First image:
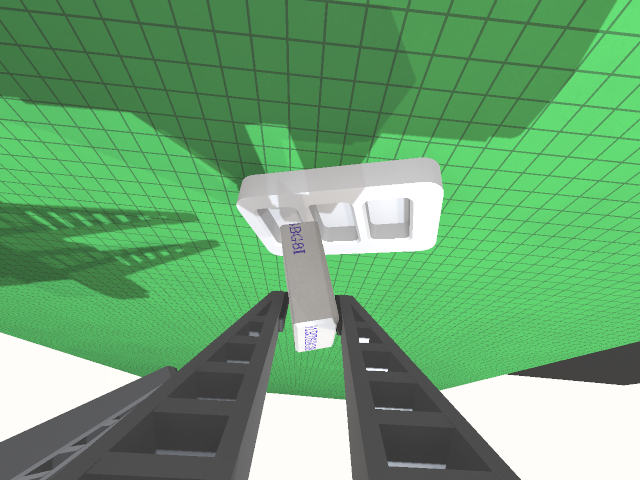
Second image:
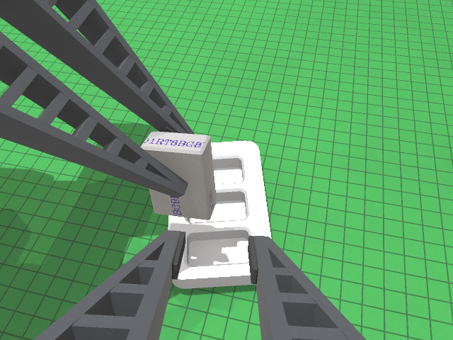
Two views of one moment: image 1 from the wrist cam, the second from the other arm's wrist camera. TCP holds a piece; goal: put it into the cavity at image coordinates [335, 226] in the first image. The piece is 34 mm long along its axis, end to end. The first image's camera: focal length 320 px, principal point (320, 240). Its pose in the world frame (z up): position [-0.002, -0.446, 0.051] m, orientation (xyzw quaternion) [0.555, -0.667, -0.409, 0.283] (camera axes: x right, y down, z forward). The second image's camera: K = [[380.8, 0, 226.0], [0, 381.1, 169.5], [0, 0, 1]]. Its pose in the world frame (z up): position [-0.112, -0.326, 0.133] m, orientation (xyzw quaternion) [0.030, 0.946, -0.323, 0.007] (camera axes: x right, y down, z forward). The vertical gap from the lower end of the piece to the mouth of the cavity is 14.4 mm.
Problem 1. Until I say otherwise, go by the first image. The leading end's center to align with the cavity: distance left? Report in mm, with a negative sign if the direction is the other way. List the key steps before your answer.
Leading end at (299, 242), cavity at (335, 226)
Gap along the axis ≈ 14.4 mm
Pushed straight in, it lands at (303, 209)
Its miss has a component of 32.9 px left
Scale that way ≈ 2.57 px/mm
Offset = 32.9 / 2.57 = 12.8 mm
Answer: -12.8
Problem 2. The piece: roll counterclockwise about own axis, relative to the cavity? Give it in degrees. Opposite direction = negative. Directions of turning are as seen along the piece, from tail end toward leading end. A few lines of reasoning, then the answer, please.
Across its leading end, its midline runs from (284, 244) to (314, 240)
Matched to the cavity, that would run from (285, 246) to (313, 238)
So it's rolled about 15° clockwise
Answer: -15
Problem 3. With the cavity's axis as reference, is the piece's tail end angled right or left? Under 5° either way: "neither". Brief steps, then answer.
Leading end at (299, 242)
30 mm back along its center line: (313, 323)
If it were straight, that would be at (288, 327)
The difference has a component of 24.4 px right
At about 3.29 px/mm, that's 24.4 / 3.29 = 7.4 mm
Its tail end leans asin(7.4 / 30) = 14° that way, so its leading end points left
Answer: right
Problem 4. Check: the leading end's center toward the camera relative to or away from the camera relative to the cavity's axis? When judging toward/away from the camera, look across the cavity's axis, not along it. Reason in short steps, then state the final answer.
The first image: leading end at (299, 242), cavity at (335, 226)
The second image: leading end at (186, 208), cavity at (216, 205)
Let g be the gap along the axis, d the offset away from the first image's camera, and s the offset to the right in the first image
s ≈ -12.8 mm
In the first image it looks 6.6 mm out along the axis: 0.84 g + 0.54 d + 0.03 s = 6.6
In the second image it looks -13.0 mm across the axis (right is positive): 0.95 d + 0.32 s = -13.0
Solving: g = 14.3 mm, d = -9.4 mm
Answer: toward
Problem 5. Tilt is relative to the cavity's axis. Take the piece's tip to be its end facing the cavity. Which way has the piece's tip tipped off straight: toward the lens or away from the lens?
Away from the lens, by 5°.
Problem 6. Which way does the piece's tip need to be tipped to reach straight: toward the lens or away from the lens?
Toward the lens, by 5°.
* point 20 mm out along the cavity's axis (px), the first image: (332, 271)
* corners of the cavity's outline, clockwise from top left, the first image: (307, 207), (349, 203), (359, 242), (323, 244)
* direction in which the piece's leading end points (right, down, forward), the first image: [-0.18, -0.81, 0.56]
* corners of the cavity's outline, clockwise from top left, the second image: (187, 193), (244, 189), (247, 218), (186, 221)
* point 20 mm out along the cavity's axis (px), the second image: (213, 180)
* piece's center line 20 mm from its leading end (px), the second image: (180, 171)
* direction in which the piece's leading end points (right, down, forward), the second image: [0.06, 0.79, 0.60]
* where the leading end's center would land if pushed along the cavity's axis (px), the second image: (189, 225)
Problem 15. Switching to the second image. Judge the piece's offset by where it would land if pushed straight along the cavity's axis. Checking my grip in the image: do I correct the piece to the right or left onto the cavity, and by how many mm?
Right, 13.6 mm
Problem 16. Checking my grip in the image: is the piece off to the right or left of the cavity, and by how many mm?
Left, 13.6 mm
